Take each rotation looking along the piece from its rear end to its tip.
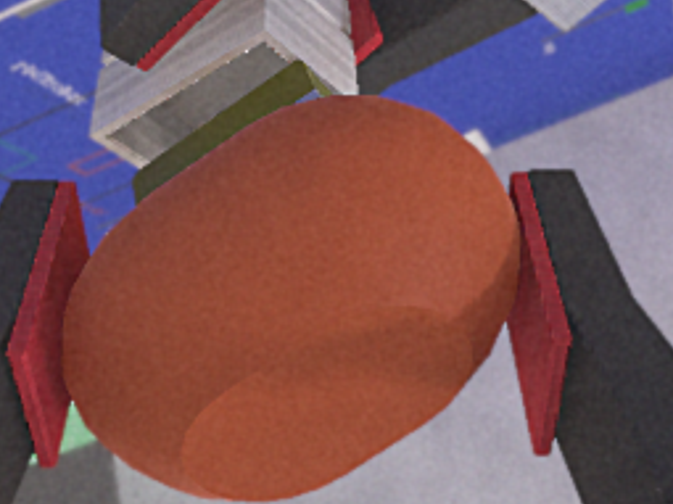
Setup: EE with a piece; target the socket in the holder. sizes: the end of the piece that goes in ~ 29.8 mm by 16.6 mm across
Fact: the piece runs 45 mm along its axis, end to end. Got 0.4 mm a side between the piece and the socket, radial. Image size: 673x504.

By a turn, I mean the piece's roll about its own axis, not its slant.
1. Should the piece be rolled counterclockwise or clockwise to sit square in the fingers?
clockwise

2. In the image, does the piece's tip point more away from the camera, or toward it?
away

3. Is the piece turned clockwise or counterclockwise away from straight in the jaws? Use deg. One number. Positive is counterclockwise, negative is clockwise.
+32
